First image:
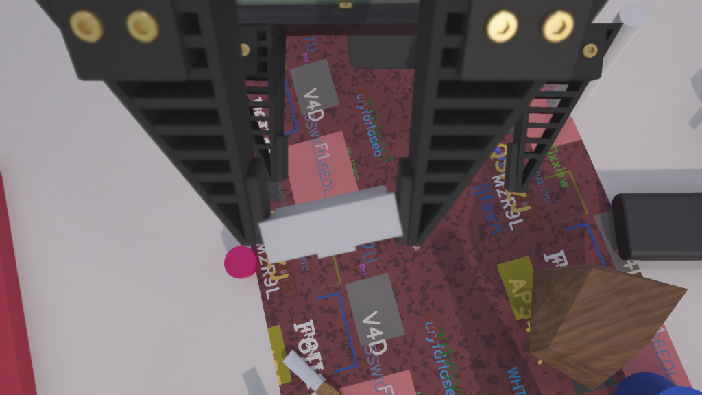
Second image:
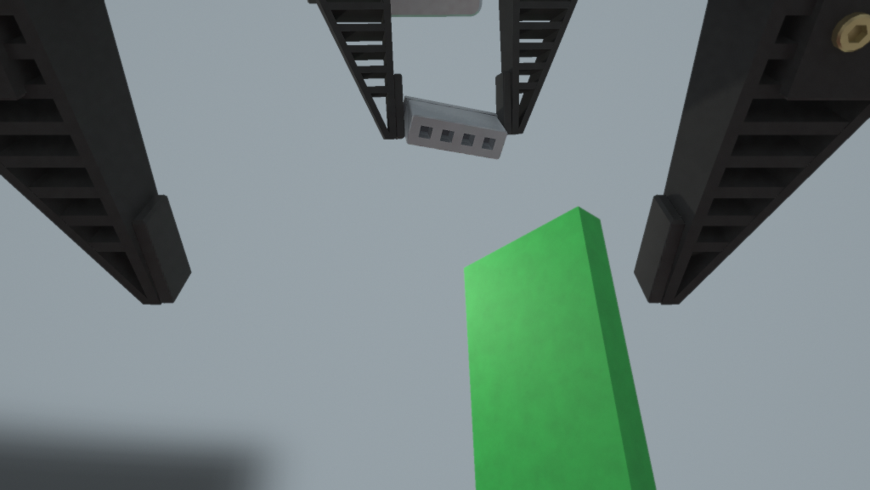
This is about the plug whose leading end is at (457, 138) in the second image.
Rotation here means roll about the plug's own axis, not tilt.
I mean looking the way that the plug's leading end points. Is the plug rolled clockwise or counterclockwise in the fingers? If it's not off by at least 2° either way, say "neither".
counterclockwise

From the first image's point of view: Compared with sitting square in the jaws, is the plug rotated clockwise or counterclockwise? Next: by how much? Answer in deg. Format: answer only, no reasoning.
12.6° counterclockwise
